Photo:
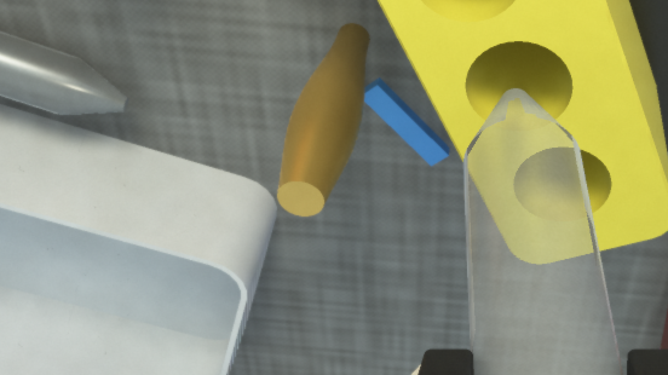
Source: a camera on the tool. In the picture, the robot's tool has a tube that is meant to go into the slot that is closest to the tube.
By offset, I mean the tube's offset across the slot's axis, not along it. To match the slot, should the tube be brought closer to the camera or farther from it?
Farther
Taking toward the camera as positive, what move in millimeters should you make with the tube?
-1.8 mm
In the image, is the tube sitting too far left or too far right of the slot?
Left
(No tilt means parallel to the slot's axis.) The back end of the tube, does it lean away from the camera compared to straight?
Yes
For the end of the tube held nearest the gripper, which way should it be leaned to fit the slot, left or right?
left
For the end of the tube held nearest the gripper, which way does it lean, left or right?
right
